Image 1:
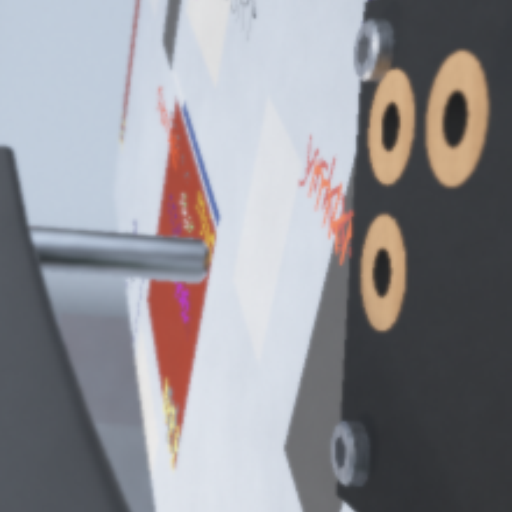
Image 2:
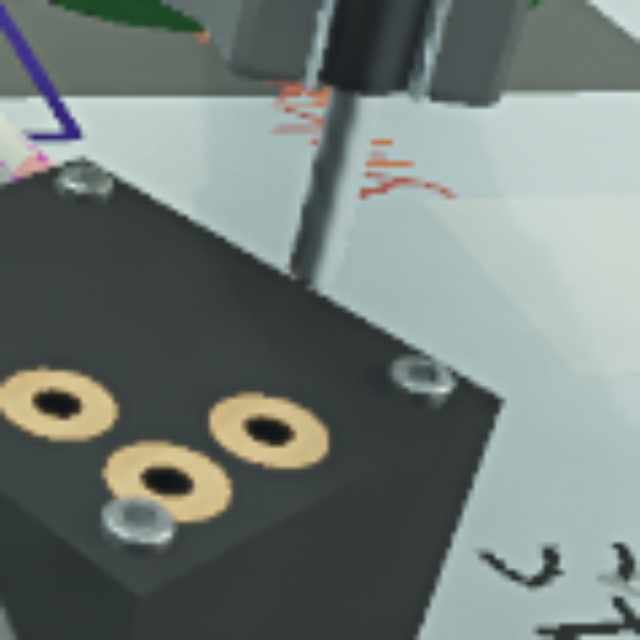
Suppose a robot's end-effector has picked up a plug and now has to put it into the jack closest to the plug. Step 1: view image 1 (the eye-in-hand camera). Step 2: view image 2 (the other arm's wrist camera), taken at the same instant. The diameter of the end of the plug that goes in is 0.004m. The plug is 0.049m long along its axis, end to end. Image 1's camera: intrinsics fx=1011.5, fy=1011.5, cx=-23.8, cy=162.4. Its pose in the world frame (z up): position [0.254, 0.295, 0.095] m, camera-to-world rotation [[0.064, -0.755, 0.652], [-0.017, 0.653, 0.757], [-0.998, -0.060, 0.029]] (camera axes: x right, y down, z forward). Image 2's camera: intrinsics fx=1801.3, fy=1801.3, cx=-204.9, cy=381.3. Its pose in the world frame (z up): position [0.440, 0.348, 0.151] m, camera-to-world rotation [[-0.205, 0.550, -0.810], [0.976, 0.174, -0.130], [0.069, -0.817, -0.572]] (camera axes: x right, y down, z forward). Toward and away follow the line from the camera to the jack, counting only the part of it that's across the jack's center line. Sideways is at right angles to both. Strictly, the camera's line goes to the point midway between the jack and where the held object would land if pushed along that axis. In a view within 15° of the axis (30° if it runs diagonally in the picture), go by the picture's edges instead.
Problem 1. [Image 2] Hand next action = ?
It's lined up and straight, so guide it straight in.
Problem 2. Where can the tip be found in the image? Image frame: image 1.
(205, 261)
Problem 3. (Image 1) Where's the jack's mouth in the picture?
(382, 272)
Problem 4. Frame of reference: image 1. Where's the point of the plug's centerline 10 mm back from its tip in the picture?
(94, 252)
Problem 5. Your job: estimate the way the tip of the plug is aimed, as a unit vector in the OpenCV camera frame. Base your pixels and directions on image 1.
[1.00, 0.08, -0.01]
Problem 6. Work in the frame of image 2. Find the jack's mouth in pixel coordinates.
(269, 430)
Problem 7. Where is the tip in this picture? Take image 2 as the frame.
(311, 277)
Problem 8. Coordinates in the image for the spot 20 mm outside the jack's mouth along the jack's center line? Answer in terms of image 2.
(323, 231)
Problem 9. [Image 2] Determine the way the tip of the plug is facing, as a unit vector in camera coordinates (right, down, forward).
[-0.04, 0.82, 0.57]
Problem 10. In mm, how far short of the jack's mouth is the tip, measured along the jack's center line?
15.7 mm
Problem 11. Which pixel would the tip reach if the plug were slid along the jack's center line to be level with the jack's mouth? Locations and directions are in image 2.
(269, 431)
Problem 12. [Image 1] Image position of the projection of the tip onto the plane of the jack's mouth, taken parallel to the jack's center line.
(382, 272)
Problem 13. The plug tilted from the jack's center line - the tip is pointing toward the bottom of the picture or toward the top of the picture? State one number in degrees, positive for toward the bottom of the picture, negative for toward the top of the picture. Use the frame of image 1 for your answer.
+1
